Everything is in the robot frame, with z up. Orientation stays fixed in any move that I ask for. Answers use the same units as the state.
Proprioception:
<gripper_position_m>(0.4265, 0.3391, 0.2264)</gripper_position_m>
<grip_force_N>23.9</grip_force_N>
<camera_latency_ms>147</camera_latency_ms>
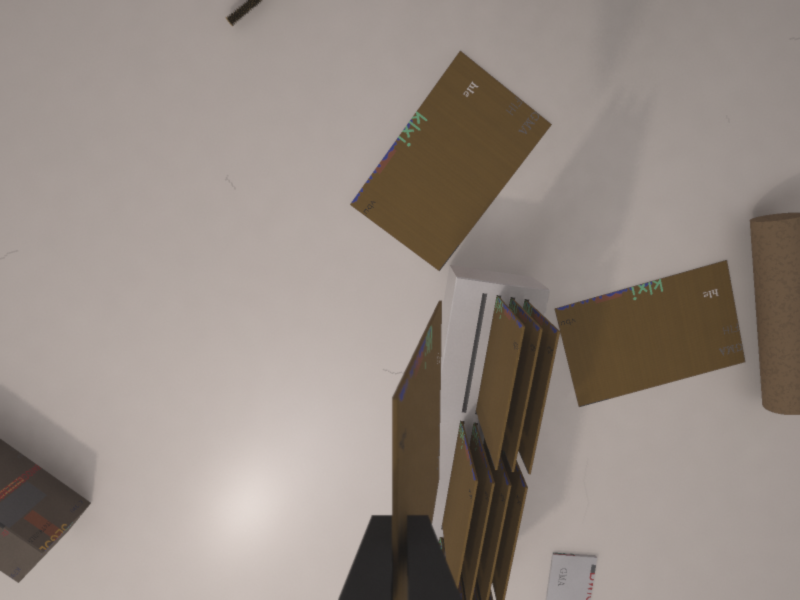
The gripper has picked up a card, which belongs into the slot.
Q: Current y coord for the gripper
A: 0.3391 m
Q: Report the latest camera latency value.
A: 147 ms
